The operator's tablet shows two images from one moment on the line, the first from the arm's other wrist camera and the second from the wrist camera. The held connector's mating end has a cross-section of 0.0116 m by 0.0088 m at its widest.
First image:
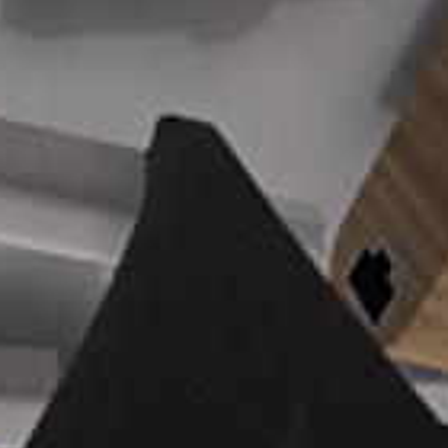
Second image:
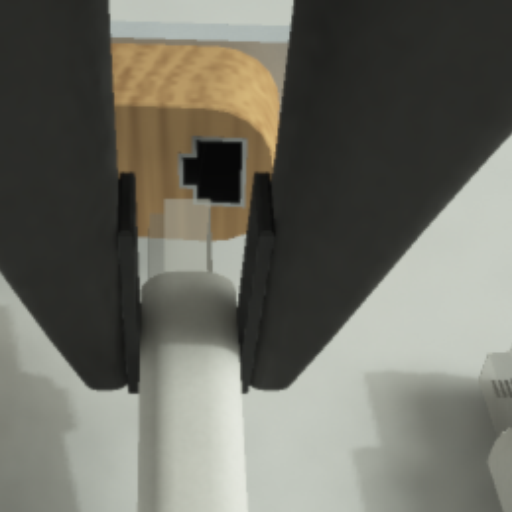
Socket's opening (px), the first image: [370, 284]
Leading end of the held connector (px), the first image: [312, 246]
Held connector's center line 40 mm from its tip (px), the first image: [45, 187]
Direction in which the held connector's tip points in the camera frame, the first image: [0.97, 0.23, 0.11]
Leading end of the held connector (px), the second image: [186, 223]
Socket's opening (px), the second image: [219, 172]
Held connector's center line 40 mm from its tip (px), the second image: [190, 468]
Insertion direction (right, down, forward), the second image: [0.13, -0.76, 0.64]
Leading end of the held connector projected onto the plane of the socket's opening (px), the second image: [194, 172]
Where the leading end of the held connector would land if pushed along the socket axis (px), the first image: [381, 263]

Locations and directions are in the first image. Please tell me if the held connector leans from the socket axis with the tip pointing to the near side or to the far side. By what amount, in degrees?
Near side, 11.1 deg

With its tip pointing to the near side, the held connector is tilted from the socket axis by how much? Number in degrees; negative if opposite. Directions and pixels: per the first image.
11.1

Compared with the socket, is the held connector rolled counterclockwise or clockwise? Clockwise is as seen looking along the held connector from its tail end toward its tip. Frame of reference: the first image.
Clockwise

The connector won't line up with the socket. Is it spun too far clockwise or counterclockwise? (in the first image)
It's spun 2.9° too far clockwise.

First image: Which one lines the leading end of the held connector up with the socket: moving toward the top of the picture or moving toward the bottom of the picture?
Down

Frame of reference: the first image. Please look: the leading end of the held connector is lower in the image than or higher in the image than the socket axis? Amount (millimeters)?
Higher, 3 mm

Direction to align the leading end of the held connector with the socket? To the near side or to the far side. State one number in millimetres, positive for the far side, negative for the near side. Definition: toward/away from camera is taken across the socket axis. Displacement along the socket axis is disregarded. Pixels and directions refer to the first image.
2

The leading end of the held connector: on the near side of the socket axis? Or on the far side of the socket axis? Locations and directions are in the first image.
Near side

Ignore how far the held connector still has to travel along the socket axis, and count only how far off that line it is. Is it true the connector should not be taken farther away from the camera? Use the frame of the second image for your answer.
Yes
